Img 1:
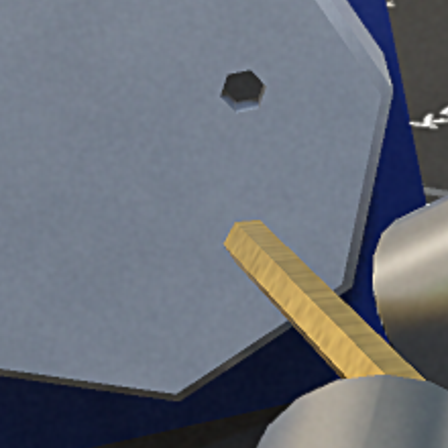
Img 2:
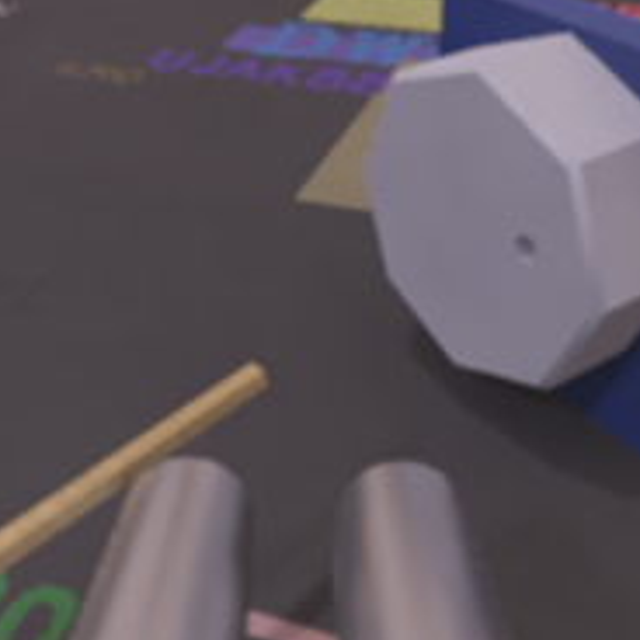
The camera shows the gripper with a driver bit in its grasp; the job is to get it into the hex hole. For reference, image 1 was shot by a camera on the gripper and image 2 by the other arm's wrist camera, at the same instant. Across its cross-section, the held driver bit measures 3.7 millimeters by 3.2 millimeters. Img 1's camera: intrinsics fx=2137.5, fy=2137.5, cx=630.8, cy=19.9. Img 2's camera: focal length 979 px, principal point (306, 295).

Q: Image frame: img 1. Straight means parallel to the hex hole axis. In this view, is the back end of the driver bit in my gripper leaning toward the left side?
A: No
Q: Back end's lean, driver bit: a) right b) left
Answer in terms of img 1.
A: a
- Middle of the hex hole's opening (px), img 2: (526, 249)
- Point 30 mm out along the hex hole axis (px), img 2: (350, 326)
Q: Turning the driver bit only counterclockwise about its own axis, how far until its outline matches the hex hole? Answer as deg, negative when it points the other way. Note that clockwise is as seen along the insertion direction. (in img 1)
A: 11
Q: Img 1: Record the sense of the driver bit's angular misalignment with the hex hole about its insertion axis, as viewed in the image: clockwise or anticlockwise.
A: clockwise
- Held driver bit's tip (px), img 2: (257, 375)
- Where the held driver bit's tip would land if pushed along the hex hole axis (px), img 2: (526, 256)
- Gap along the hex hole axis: 43.7 mm
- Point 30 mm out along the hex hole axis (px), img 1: (242, 178)
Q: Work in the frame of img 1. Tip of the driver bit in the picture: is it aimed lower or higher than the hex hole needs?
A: lower
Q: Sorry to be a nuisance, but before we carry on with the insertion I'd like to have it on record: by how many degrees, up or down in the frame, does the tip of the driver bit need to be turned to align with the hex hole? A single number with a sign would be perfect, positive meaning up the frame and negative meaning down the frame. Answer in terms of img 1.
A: +3°
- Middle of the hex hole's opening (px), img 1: (243, 91)
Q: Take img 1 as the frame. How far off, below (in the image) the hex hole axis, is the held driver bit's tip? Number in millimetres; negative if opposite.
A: 1.0
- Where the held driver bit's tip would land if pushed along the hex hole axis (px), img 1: (247, 101)
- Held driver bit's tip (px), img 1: (247, 240)
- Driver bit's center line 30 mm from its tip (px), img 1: (358, 355)
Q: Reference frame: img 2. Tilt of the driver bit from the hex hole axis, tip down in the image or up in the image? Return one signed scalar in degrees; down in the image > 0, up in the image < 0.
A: -9
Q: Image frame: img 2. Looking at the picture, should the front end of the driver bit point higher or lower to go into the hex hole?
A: lower
